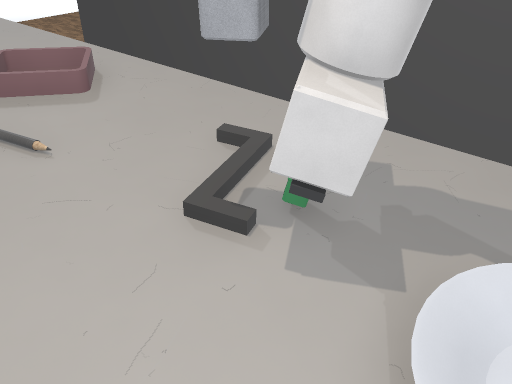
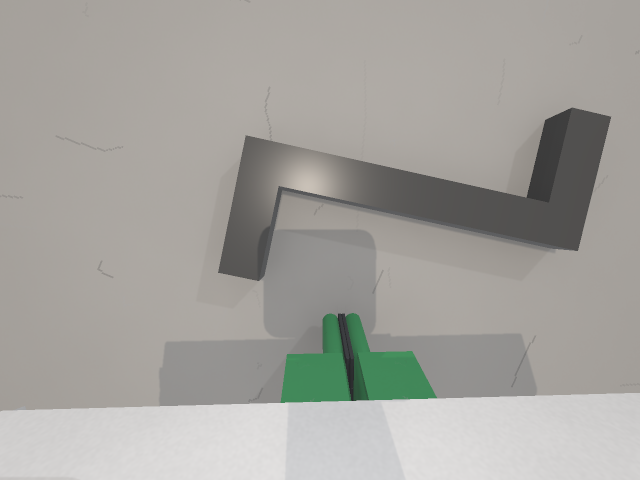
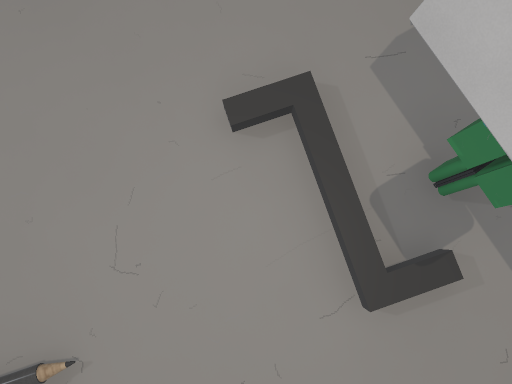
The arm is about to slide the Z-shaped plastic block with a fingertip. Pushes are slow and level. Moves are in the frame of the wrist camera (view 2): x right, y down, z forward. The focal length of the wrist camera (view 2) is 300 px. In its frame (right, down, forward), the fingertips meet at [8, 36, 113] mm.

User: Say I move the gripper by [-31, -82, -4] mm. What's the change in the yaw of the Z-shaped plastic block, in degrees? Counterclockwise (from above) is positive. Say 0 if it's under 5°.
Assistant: -27

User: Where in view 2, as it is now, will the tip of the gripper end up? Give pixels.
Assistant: [256, 112]

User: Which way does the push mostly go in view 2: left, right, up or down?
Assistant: up

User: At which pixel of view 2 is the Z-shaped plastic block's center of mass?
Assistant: [409, 196]

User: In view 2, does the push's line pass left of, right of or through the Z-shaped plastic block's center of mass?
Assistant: Left of it
